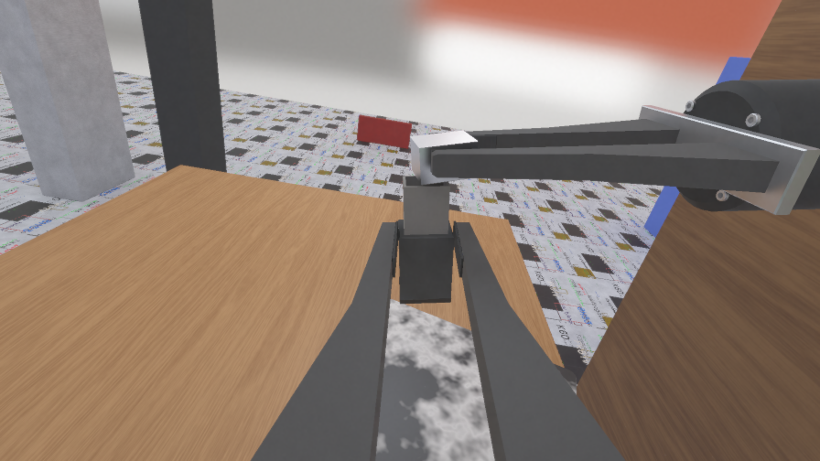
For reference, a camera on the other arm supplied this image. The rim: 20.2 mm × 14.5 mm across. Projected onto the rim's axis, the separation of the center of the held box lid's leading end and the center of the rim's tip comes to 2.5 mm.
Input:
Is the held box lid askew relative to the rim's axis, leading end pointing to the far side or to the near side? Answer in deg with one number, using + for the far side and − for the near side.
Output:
1

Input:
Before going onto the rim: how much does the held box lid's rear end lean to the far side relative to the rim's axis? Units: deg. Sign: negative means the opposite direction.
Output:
-1
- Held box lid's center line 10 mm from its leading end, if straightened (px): (444, 152)

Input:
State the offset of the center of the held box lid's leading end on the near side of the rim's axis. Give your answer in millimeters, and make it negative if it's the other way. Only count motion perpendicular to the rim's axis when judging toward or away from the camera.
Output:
-2.1

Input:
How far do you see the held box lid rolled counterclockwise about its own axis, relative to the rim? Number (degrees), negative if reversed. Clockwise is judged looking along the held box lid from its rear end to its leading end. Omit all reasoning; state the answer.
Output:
9

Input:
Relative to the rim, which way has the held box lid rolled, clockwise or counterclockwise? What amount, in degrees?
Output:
9° counterclockwise

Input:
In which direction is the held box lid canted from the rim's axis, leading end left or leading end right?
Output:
Right
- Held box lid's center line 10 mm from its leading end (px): (442, 152)
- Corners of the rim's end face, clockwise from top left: (402, 175), (446, 175), (450, 186), (403, 187)

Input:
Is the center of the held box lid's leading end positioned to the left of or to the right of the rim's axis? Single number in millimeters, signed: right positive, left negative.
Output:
7.8
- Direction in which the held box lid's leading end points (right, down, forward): [0.06, 0.87, 0.48]

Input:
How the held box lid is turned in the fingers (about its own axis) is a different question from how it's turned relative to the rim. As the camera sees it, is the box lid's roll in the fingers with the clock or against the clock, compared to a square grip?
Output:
against the clock

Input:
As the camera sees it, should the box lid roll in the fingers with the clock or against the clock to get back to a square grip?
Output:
with the clock
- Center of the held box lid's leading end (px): (443, 174)
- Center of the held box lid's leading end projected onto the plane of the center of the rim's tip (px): (443, 179)
